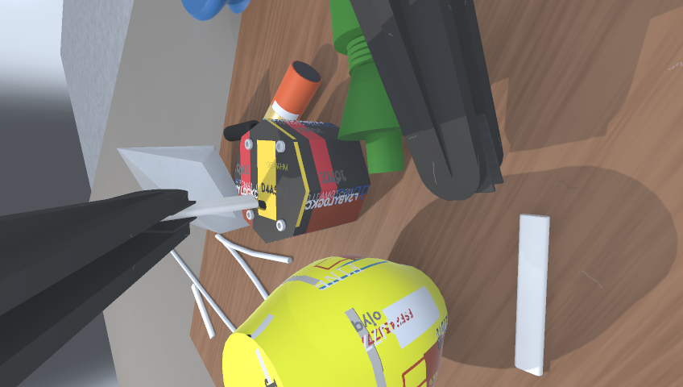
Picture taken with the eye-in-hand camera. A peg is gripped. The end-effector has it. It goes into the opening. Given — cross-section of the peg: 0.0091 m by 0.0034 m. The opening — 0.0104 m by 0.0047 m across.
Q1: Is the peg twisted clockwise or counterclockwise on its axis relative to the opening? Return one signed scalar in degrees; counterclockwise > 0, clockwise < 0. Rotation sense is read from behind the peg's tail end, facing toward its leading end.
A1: -22
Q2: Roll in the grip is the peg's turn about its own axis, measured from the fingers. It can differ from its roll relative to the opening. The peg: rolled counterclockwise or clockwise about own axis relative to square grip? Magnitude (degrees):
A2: clockwise, 22 degrees
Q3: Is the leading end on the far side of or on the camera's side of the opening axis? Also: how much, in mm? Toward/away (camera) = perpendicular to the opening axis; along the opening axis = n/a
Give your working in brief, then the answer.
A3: Leading end at (254, 200), opening at (260, 204)
Gap along the axis ≈ 2.7 mm
Pushed straight in, it lands at (259, 200)
Its miss has a component of 0.5 px away from the camera
Scale that way ≈ 1.1 px/mm
Offset = 0.5 / 1.1 = 0.5 mm
Answer: far side, 0.5 mm
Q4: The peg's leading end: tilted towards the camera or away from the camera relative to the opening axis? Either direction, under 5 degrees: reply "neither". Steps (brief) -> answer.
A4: Leading end at (254, 200)
30 mm back along its center line: (189, 209)
If it were straight, that would be at (190, 209)
The difference has a component of 1.1 px away from the camera
At about 0.92 px/mm, that's 1.1 / 0.92 = 1.2 mm
Its tail end leans asin(1.2 / 30) = 2° that way, so its leading end points towards the camera
Answer: neither
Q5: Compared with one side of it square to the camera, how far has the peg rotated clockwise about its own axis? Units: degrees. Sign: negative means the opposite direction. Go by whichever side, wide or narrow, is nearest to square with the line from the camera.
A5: 34
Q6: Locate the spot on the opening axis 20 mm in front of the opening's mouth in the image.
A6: (220, 210)
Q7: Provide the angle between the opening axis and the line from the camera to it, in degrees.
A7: 59 degrees
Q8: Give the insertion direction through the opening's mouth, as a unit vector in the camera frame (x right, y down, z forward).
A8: [0.70, -0.11, 0.71]
